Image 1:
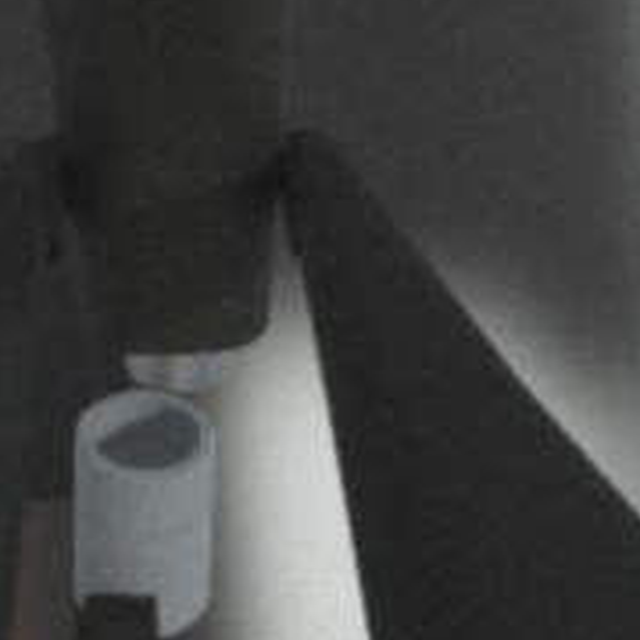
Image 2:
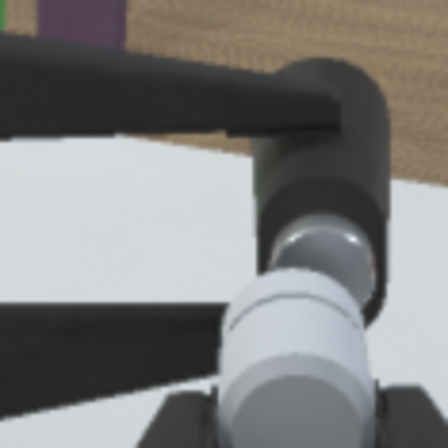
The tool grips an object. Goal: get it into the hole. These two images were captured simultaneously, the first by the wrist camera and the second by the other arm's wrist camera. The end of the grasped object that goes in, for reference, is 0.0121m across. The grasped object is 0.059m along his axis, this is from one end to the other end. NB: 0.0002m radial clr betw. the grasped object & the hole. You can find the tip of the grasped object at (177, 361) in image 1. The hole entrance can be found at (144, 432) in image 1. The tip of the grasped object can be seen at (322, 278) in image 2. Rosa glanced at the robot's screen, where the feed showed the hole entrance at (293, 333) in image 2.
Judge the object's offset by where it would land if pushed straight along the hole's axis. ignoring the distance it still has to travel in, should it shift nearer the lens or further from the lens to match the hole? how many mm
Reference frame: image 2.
further from the lens, 4 mm
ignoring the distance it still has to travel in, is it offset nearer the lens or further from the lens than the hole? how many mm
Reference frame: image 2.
nearer the lens, 4 mm
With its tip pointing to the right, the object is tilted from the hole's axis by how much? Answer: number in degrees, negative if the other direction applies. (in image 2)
-1
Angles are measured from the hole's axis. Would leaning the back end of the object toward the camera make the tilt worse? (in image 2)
No
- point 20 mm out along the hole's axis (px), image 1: (147, 281)
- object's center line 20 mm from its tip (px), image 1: (171, 206)
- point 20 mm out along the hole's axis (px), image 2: (291, 267)
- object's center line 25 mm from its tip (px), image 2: (321, 215)
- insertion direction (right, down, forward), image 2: [-0.02, 0.33, -0.94]
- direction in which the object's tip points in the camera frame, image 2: [-0.04, 0.28, -0.96]
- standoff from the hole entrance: 7 mm
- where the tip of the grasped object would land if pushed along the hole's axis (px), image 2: (324, 302)
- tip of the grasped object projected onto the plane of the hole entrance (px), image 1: (176, 413)
